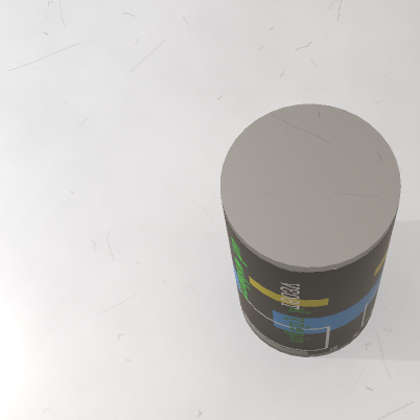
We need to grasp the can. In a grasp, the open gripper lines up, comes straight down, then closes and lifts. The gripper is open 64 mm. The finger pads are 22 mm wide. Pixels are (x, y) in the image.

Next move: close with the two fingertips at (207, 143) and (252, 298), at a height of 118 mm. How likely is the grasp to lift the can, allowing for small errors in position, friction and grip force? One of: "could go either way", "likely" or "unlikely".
unlikely
